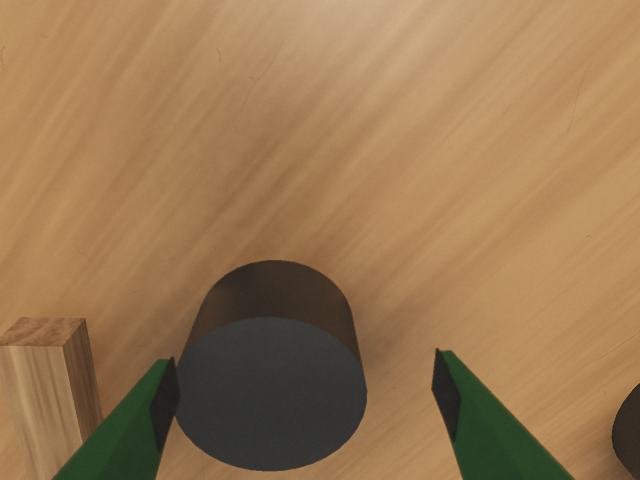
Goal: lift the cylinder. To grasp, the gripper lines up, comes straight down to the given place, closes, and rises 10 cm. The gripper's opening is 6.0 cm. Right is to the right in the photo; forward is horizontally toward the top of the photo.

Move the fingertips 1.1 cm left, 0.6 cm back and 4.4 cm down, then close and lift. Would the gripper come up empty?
No.

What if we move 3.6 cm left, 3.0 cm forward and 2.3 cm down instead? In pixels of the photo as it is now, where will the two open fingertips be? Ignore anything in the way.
[41, 222] and [282, 218]

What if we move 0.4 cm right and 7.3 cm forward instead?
[149, 31] and [497, 29]

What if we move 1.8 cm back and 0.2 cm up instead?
[184, 441] and [428, 432]
